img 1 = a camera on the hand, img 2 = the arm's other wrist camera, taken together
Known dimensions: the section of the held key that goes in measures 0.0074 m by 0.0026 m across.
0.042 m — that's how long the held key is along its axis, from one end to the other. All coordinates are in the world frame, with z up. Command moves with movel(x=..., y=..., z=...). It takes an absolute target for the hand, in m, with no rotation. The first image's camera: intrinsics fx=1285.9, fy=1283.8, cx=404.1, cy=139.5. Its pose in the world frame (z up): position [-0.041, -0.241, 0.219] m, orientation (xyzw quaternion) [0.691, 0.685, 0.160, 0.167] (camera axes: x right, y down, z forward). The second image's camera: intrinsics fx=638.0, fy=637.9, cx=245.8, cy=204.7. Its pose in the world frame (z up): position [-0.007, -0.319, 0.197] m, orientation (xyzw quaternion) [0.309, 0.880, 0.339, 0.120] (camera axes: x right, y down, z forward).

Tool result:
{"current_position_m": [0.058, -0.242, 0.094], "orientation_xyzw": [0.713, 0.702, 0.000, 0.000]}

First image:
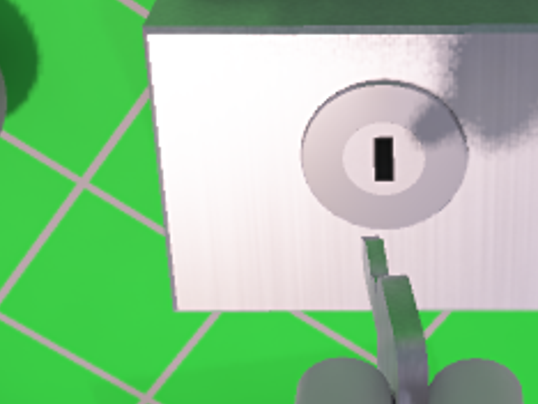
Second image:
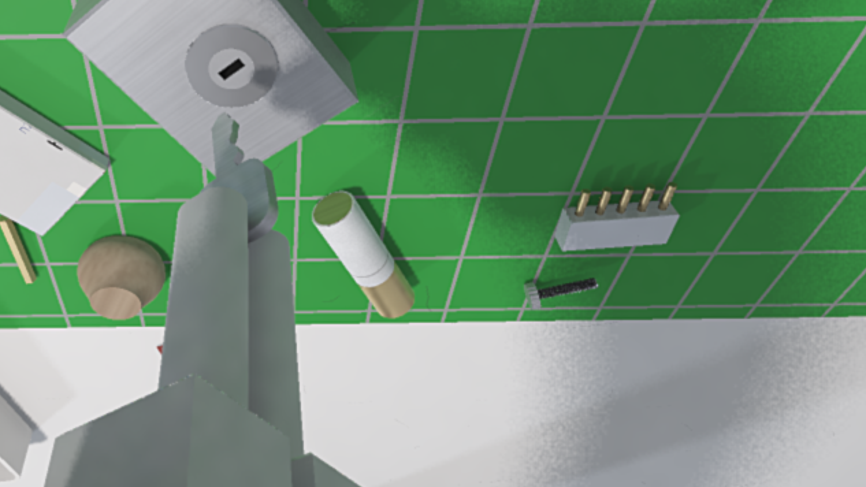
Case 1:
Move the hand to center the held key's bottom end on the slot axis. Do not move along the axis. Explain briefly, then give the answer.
Now at [0.058, -0.242, 0.094]
Move by [-0.001, 0.001, 0.000]
x: 0.058 - 0.001 = 0.057
y: -0.242 + 0.001 = -0.241
z: 0.094 + 0.000 = 0.094
Answer: movel(x=0.057, y=-0.241, z=0.094)
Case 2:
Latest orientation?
[0.713, 0.702, 0.000, 0.000]
